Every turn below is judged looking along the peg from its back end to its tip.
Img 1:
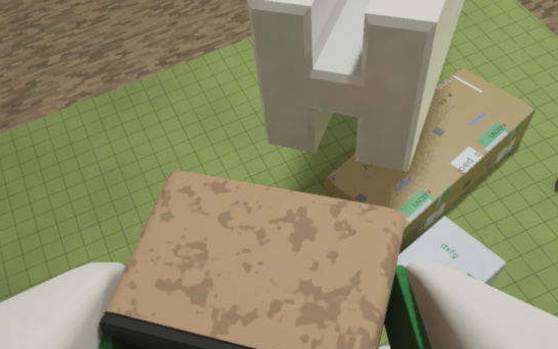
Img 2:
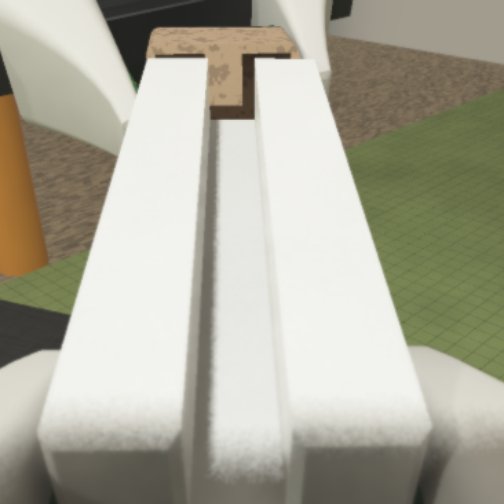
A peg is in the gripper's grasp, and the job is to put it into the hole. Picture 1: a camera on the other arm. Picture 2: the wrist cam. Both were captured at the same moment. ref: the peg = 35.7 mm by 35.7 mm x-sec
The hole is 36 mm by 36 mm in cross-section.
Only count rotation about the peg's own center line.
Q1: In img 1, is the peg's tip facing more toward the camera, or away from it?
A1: Toward
